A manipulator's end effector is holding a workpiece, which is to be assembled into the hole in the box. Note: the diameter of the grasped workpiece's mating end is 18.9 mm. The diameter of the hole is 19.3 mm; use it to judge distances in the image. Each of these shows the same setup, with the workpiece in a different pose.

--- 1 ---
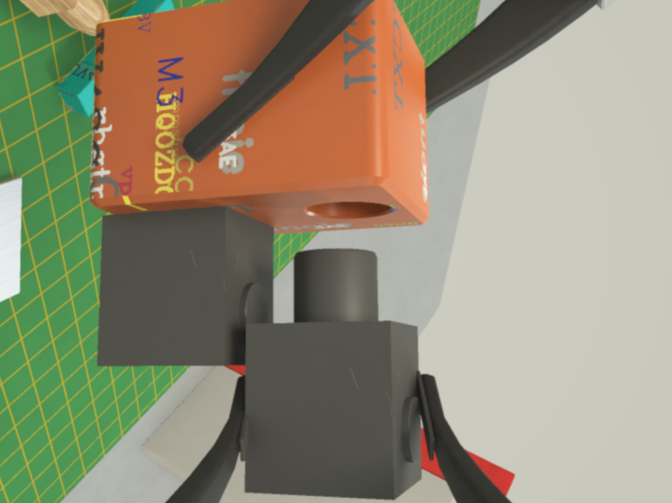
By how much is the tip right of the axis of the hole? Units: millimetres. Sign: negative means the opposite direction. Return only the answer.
-3.1
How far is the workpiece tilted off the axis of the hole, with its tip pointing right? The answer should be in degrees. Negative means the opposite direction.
0.0
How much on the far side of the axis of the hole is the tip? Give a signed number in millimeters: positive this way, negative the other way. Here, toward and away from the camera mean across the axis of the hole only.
+0.9
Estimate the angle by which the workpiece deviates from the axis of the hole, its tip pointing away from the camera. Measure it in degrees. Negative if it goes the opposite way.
0.0
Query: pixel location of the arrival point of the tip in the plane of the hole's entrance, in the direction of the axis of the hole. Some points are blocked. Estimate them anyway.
(334, 211)

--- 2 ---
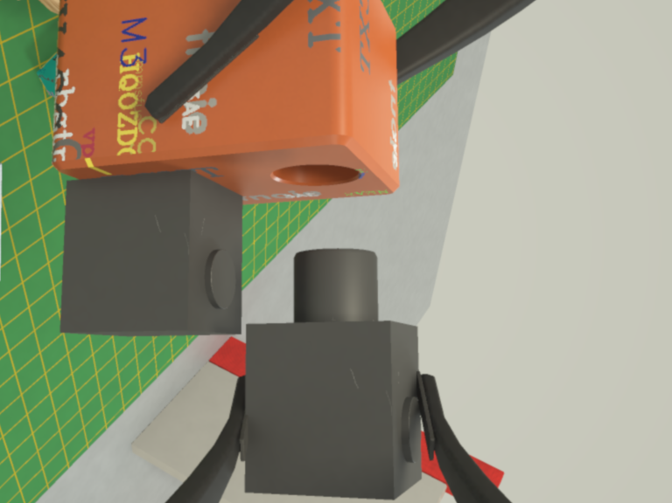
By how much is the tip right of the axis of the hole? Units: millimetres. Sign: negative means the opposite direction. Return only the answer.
+4.2
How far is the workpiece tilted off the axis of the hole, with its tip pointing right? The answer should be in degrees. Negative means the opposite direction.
0.0
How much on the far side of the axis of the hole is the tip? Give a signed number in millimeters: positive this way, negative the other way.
+4.4
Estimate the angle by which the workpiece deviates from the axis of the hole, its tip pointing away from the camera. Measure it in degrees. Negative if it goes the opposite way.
0.0
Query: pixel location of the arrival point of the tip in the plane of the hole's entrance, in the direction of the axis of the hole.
(334, 180)

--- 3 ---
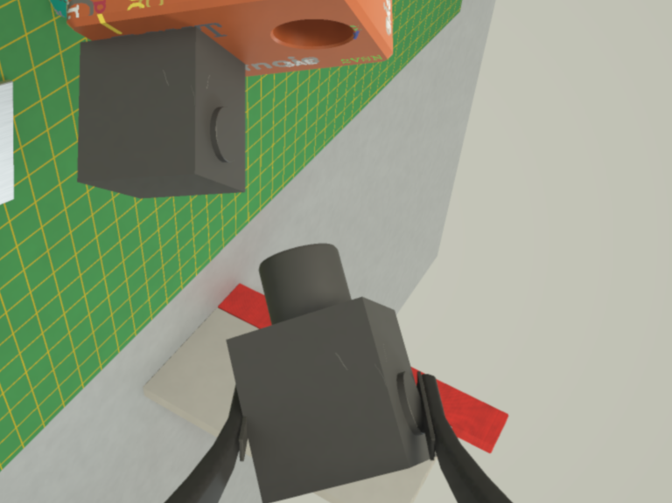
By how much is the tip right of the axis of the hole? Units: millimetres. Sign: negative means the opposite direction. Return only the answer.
-4.0
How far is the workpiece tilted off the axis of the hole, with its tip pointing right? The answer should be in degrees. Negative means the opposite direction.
-13.7
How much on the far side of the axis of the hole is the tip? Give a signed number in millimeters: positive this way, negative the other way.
-1.6
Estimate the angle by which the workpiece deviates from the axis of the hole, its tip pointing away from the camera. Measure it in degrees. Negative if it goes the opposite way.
+10.5
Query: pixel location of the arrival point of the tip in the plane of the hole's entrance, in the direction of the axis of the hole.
(296, 32)

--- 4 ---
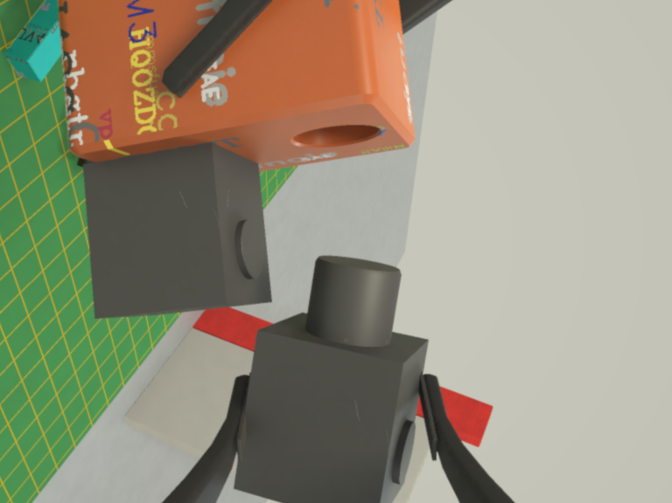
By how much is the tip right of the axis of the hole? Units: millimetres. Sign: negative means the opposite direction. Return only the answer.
+1.9
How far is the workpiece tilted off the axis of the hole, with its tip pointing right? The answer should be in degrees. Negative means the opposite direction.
+15.2
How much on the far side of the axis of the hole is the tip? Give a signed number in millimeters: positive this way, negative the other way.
-1.1
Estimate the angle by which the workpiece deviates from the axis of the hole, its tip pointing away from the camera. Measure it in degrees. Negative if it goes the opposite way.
-10.3
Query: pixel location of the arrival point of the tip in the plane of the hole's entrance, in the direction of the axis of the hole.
(344, 134)

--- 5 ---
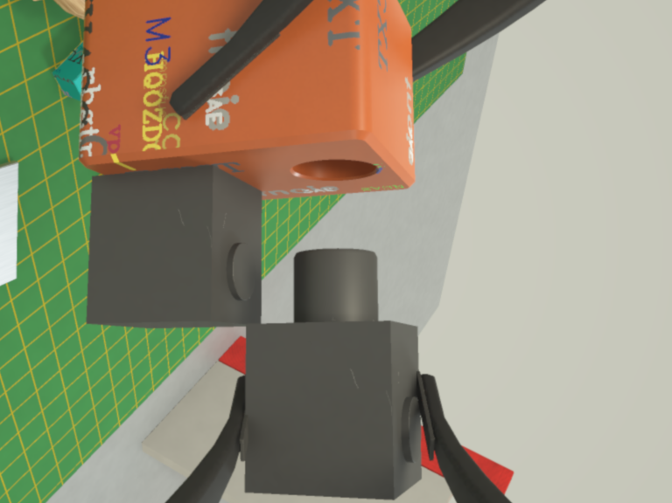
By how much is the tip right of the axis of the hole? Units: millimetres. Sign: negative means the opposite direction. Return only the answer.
0.0
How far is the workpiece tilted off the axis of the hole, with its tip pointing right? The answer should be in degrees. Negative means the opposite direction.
0.0
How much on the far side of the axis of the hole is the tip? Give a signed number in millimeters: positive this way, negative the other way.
0.0
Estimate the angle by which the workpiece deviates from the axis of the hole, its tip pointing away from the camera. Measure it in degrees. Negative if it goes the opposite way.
0.0
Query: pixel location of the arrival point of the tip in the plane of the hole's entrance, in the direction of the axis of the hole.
(334, 170)
